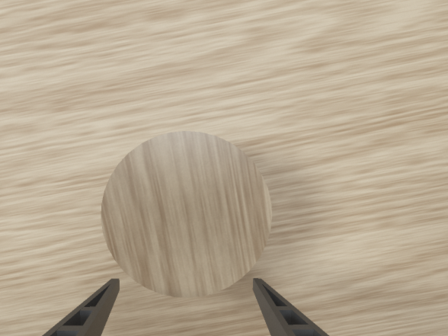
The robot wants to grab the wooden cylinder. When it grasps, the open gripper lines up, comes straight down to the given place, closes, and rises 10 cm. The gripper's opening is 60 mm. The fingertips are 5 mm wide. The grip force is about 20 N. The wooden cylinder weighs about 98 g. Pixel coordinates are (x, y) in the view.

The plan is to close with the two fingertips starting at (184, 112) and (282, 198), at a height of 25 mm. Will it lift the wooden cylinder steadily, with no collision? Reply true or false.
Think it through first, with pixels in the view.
Way in: clear.
The fingers overlap it by 19 mm from their tips.
They meet a corner or a slope.
That's too steep for friction to hold.
Answer: false
